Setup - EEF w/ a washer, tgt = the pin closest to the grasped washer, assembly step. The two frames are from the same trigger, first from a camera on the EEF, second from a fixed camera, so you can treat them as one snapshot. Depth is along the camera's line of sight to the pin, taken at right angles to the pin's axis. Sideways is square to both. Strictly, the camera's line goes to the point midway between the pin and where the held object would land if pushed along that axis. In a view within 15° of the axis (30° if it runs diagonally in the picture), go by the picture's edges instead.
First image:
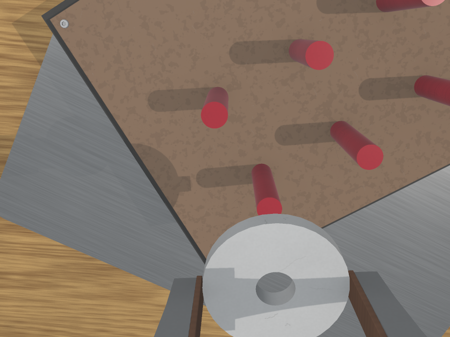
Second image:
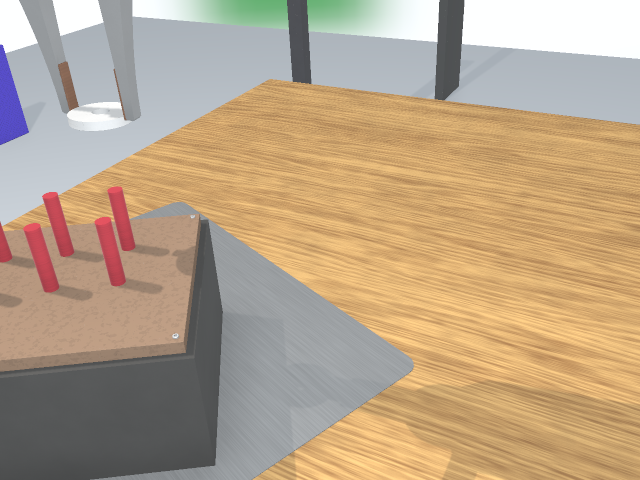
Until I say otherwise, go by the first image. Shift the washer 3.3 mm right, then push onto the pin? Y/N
No. Swing the washer's rear end 2° closer to the camera, pivoting on its leading end. Then make that move, and guide it straight on.
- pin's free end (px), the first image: (269, 209)
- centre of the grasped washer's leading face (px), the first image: (273, 276)
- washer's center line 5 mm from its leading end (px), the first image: (275, 285)
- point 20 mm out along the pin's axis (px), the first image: (273, 228)
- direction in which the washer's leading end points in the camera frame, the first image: [0.03, -0.34, 0.94]
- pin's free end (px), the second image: (114, 189)
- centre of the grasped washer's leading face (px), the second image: (102, 120)
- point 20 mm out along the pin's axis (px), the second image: (109, 165)
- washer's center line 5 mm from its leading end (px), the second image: (100, 113)
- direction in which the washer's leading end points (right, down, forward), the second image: [0.01, 0.87, 0.49]
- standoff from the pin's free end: 55.5 mm
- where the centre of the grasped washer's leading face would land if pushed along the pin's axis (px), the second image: (118, 190)
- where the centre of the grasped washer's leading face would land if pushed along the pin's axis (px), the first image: (261, 209)
